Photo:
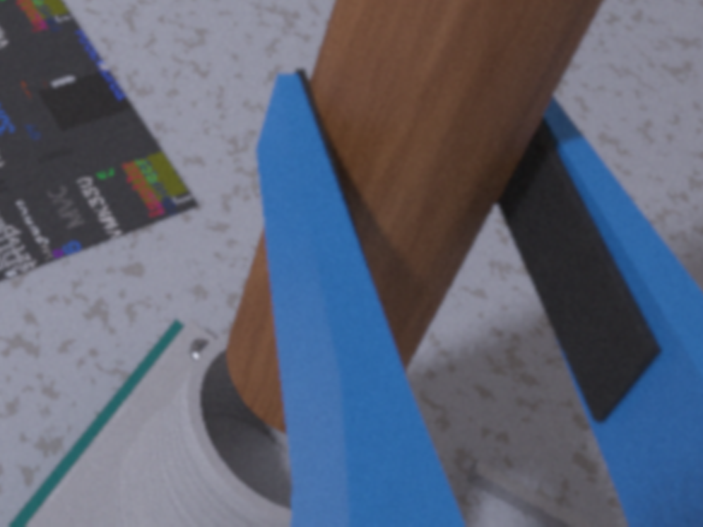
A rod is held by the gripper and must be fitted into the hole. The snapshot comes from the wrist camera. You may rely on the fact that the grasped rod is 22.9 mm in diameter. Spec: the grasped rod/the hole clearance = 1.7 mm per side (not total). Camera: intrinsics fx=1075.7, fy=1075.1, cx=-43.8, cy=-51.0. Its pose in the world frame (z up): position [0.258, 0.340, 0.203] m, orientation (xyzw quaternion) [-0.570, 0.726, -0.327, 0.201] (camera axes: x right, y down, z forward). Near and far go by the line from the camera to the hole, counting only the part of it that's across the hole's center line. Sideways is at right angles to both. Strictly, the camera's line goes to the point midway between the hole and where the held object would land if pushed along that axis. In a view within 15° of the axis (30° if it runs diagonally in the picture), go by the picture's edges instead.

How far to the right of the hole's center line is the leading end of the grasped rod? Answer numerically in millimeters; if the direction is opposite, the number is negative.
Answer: -2.1
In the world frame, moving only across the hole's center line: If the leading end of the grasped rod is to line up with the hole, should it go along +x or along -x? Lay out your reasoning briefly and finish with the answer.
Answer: Move right ≈ 2.1 mm, along [-0.86, -0.52, 0.00]
Move to the far side ≈ -2.3 mm, along [0.51, -0.85, -0.13]
x: 2.1 × -0.86 + -2.3 × 0.51 = -3.0 mm
Answer: -x
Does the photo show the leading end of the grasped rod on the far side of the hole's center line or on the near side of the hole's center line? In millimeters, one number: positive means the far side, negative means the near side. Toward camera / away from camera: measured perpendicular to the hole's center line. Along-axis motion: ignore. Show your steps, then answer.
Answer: Tip at (306, 366), hole at (286, 421)
Gap along the axis ≈ 10.2 mm
Pushed straight in, it lands at (281, 401)
Its miss has a component of 12.3 px to the far side
Scale that way ≈ 5.4 px/mm
Offset = 12.3 / 5.4 = 2.3 mm
Answer: 2.3
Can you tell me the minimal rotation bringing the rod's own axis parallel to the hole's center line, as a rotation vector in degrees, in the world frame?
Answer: [9, -2, -1]
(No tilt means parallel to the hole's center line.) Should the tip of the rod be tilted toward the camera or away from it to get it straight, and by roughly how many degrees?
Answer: Toward the camera, 6°
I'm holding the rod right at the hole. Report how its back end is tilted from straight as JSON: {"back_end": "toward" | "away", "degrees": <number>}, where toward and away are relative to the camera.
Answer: {"back_end": "toward", "degrees": 6}
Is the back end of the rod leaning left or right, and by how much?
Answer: Left, 6°
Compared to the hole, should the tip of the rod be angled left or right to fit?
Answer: Left.
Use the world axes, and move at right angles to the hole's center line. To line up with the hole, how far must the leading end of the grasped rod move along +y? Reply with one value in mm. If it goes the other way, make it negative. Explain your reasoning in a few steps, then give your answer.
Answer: Move right ≈ 2.1 mm, along [-0.86, -0.52, 0.00]
Move to the far side ≈ -2.3 mm, along [0.51, -0.85, -0.13]
y: 2.1 × -0.52 + -2.3 × -0.85 = 0.9 mm
Answer: 0.9
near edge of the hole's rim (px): (242, 482)
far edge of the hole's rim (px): (326, 365)
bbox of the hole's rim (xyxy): [200, 340, 374, 512]
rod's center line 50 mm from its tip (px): (400, 140)
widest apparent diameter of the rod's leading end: 174 px
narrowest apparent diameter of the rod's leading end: 133 px
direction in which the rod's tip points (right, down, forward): [-0.01, 0.77, 0.64]
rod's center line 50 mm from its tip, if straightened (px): (465, 141)
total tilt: 9 degrees
